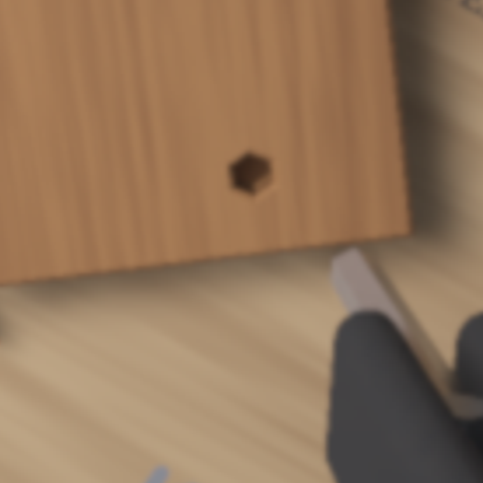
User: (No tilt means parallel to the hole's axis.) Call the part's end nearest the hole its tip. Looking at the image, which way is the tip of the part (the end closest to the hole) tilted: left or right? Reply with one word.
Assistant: left
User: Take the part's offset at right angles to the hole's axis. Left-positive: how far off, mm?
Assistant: -10 mm
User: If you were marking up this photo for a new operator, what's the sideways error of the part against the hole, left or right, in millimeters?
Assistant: Right, 10 mm
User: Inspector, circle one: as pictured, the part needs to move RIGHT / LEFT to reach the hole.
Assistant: Left
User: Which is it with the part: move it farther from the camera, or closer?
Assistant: Move it closer to the camera, 3 mm.
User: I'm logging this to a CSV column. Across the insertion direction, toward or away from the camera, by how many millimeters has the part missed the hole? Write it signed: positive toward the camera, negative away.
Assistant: -3
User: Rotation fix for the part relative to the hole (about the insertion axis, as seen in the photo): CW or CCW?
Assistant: CCW
